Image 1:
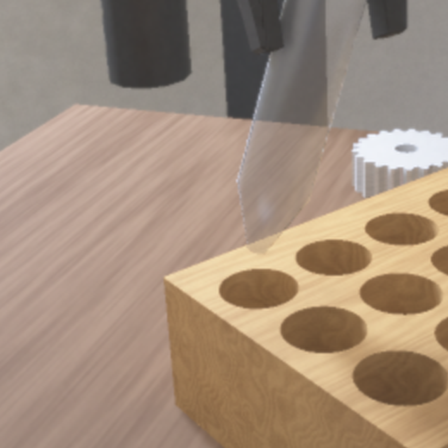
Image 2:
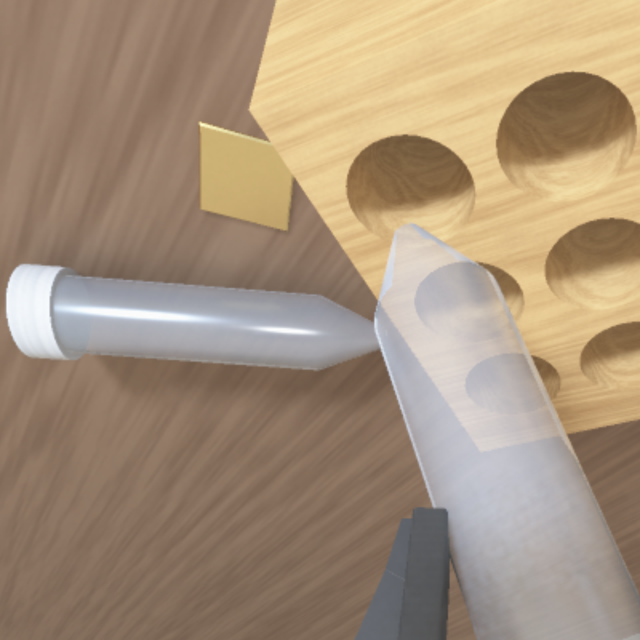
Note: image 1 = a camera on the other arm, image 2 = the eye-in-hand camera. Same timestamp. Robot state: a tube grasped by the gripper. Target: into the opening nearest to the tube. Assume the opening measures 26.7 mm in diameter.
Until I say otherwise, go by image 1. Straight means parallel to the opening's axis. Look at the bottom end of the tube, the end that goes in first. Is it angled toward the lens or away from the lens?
toward

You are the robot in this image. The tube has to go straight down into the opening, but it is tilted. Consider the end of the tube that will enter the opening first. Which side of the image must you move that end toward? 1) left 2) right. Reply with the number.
2

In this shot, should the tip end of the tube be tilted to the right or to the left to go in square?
It should be tilted to the right.

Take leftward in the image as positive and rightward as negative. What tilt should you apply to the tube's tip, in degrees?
-17°

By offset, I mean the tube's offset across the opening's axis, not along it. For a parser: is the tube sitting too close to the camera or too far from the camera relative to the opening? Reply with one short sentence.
It is too far from the camera.

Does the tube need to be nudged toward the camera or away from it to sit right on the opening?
Toward it

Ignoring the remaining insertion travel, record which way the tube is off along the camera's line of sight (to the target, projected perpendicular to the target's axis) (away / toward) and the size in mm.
Away, 1 mm
